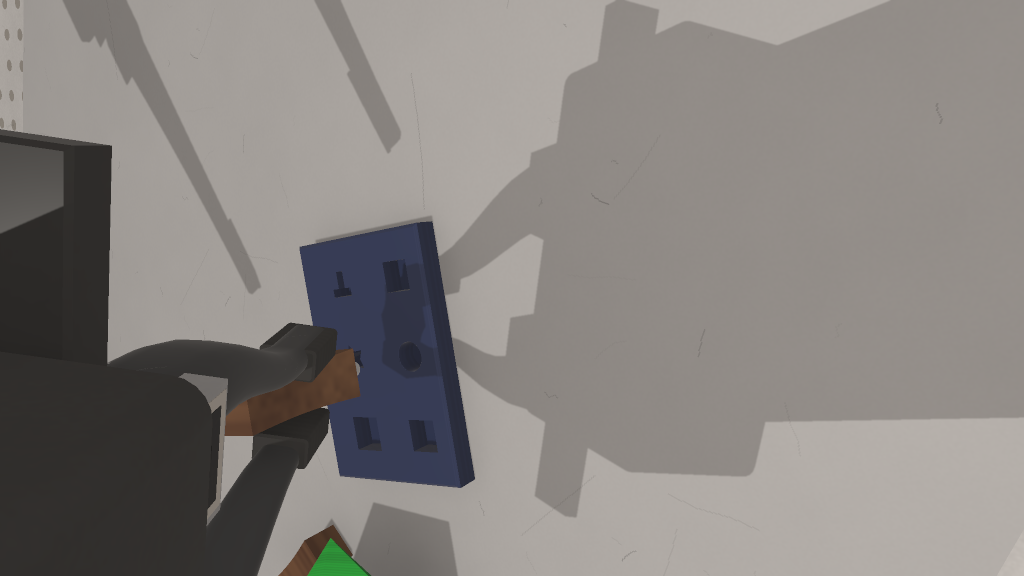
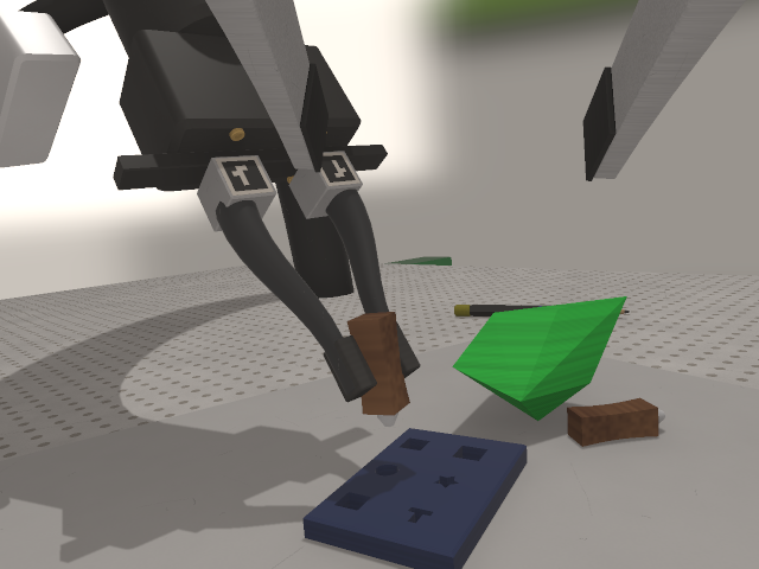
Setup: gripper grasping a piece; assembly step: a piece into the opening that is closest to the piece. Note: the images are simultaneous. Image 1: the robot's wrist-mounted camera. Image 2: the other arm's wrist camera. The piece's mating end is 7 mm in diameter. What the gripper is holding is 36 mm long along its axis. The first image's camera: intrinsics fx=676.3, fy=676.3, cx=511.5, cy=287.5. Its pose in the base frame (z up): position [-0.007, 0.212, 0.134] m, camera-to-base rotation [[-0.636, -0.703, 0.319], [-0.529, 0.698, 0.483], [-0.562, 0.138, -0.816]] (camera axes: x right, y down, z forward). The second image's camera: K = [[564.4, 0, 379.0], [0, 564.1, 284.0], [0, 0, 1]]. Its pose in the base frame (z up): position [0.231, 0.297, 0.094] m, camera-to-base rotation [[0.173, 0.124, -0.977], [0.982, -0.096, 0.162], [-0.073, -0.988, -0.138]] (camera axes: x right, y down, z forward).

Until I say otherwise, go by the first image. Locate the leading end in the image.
[354, 368]
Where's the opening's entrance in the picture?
[409, 356]
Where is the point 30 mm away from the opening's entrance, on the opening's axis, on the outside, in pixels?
[318, 385]
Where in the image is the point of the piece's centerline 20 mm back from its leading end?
[292, 388]
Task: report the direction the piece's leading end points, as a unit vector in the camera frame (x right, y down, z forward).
[0.49, -0.11, 0.86]
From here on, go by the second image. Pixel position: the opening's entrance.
[386, 469]
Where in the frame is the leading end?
[389, 425]
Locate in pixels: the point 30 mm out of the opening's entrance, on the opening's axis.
[380, 383]
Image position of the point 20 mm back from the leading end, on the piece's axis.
[379, 365]
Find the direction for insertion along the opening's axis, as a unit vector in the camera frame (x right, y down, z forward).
[0.07, 0.99, 0.14]
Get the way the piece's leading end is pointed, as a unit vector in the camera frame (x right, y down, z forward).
[0.16, 0.98, 0.11]
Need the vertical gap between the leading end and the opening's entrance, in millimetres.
16.4
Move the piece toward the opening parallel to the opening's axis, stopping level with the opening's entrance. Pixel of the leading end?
[392, 472]
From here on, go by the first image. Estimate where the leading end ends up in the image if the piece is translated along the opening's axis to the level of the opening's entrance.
[401, 353]
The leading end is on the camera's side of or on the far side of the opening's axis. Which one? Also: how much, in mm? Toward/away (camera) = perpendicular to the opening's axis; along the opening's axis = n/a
2.6 mm to the far side
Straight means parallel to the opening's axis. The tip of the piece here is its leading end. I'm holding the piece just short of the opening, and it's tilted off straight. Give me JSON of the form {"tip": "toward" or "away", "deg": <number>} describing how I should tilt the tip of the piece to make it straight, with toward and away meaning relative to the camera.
{"tip": "toward", "deg": 5.2}
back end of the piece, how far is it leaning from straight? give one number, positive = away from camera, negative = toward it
-5.2°
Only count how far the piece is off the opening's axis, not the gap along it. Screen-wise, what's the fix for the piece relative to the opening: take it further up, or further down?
Take it further down on the screen.
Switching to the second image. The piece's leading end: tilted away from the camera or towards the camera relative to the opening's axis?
towards
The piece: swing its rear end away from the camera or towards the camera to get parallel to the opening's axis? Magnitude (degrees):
1.7° towards
